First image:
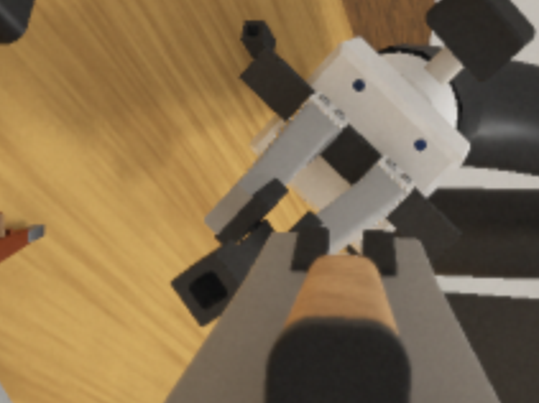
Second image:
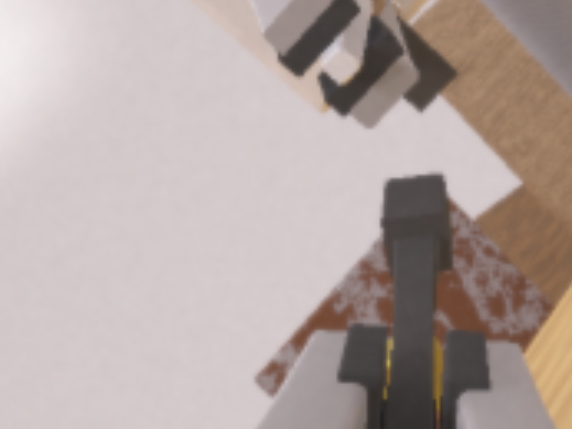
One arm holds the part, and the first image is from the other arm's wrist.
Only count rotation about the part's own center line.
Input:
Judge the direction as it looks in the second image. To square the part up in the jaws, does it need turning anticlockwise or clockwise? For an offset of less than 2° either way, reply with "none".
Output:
clockwise

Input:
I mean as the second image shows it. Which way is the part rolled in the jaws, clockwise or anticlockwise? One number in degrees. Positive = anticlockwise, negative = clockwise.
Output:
12.1

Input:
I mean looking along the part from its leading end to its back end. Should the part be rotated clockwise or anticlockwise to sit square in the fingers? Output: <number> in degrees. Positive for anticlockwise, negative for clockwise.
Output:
12.1

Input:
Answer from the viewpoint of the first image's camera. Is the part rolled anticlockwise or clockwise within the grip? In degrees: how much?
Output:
clockwise, 12.1°
